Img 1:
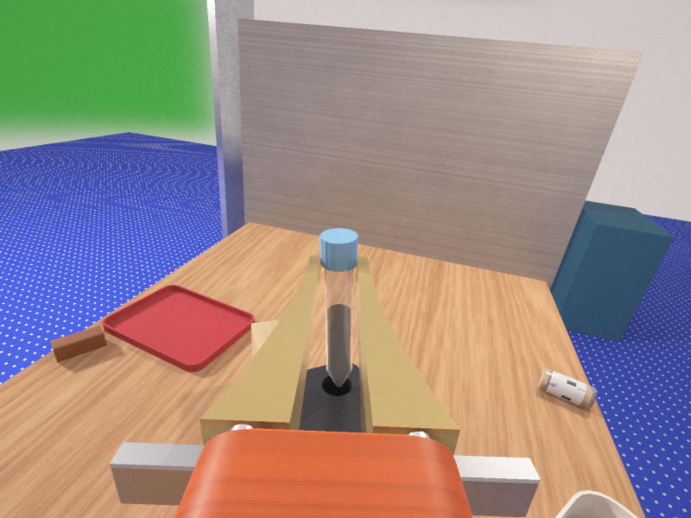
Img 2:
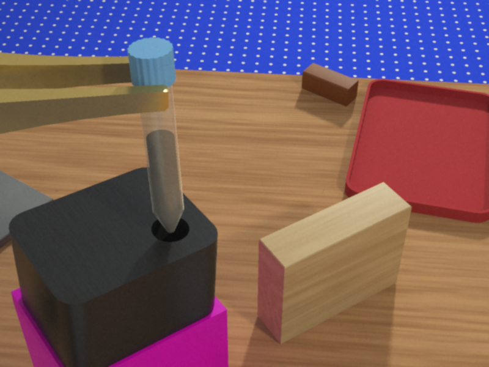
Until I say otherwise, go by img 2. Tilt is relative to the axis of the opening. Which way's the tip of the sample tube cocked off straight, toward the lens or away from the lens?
Toward
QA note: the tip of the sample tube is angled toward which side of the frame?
Right
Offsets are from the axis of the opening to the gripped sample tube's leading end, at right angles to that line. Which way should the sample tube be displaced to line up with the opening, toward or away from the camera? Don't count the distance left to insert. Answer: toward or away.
away
